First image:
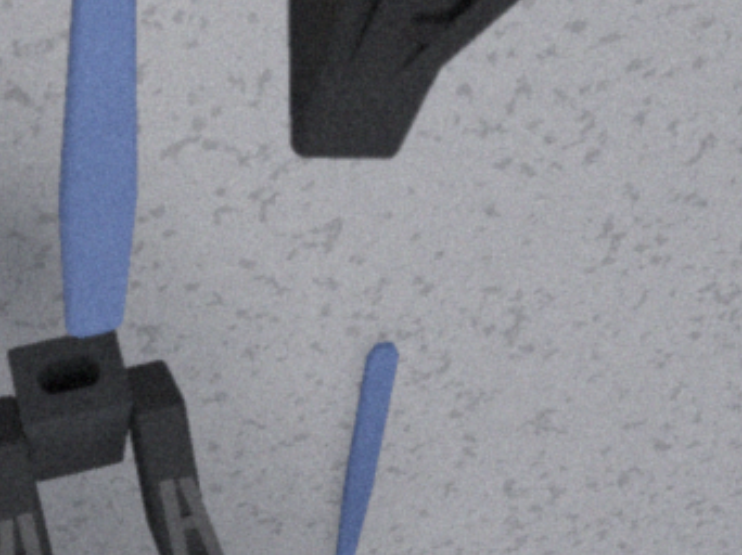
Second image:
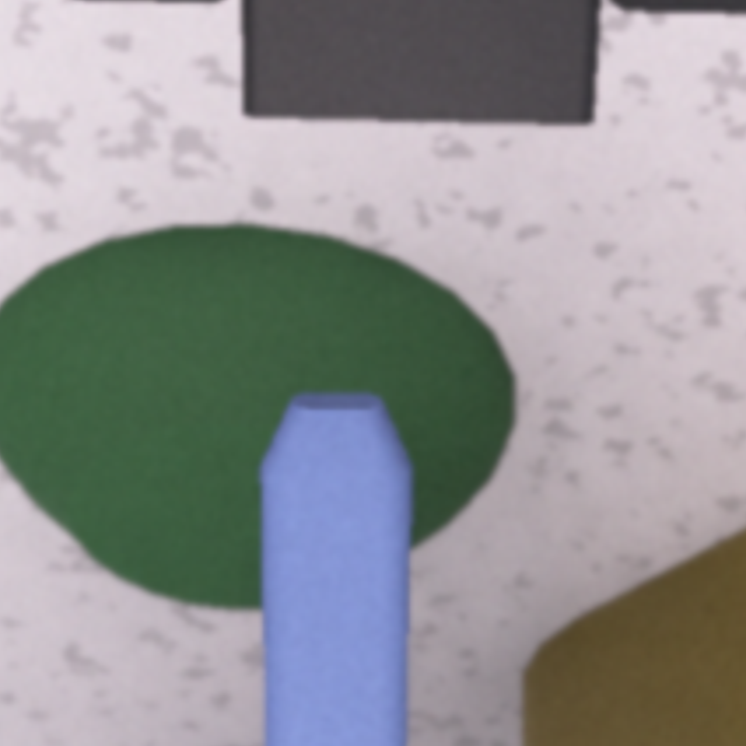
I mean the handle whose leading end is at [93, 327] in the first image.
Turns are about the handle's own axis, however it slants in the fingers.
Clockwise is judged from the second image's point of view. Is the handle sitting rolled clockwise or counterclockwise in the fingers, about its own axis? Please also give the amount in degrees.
14 degrees clockwise
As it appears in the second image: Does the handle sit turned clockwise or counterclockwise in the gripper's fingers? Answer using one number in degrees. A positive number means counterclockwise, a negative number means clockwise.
-14
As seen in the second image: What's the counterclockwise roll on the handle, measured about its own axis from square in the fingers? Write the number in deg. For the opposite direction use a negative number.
-14
